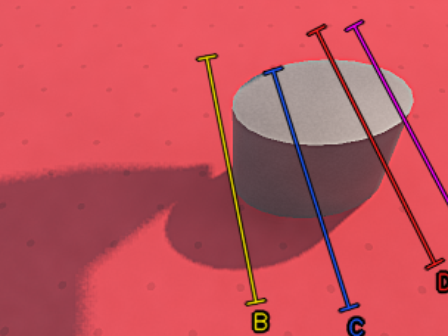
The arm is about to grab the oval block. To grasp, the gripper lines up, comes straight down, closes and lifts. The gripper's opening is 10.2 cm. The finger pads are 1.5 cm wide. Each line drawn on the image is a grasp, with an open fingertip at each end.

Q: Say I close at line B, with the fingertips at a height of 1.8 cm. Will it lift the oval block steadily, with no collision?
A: No.
